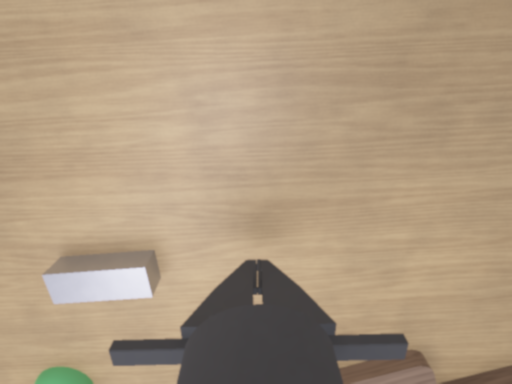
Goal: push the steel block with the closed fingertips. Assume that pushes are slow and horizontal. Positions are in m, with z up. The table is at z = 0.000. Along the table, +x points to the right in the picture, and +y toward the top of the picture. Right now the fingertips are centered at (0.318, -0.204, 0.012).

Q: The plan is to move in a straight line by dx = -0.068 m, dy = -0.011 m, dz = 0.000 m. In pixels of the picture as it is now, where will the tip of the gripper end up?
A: (147, 277)

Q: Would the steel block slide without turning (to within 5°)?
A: Yes
